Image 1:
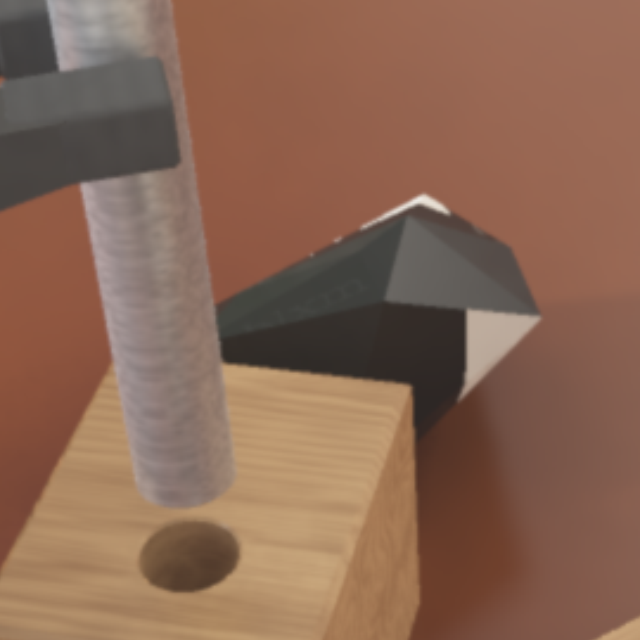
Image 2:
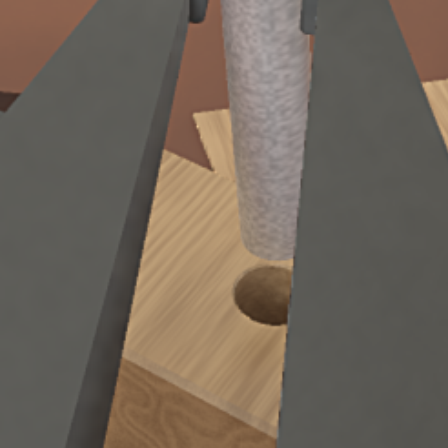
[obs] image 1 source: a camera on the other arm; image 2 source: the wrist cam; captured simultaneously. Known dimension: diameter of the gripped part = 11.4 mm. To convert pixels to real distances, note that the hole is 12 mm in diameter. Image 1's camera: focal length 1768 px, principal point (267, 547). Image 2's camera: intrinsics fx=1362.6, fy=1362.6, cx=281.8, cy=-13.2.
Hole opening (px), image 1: (188, 553)
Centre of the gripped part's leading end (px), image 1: (187, 481)
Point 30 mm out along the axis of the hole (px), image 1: (155, 351)
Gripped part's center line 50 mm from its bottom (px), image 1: (118, 57)
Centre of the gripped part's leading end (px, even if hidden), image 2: (279, 235)
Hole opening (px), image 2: (273, 293)
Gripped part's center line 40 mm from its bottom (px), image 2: (265, 15)
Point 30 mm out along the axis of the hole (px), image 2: (287, 145)
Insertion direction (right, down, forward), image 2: [-0.07, 0.82, 0.57]
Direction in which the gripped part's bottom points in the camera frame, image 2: [0.04, 0.82, 0.56]
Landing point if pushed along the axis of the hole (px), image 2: (274, 287)
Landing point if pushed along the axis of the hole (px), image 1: (198, 551)
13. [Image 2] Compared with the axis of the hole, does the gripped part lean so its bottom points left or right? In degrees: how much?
Right, 6°
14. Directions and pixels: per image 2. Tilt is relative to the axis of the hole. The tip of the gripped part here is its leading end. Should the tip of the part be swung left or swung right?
It should be swung left.
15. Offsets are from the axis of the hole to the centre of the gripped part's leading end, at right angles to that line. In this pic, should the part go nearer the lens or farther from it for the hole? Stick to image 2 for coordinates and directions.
Nearer
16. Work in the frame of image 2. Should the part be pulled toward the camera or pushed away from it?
pulled
